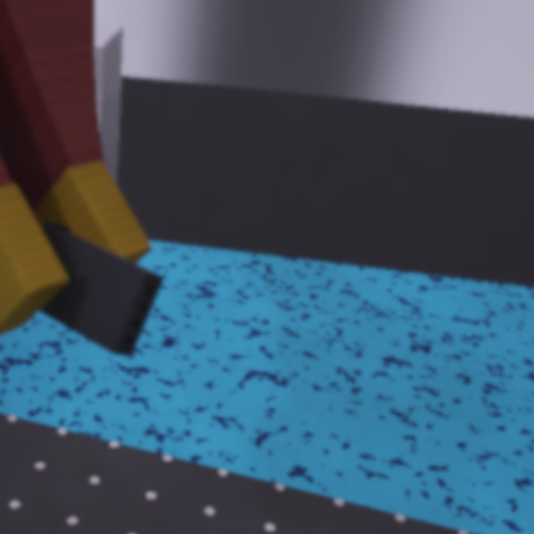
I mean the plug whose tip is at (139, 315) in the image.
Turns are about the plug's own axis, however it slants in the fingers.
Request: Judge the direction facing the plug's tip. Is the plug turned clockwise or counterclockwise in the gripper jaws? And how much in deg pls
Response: 29° clockwise
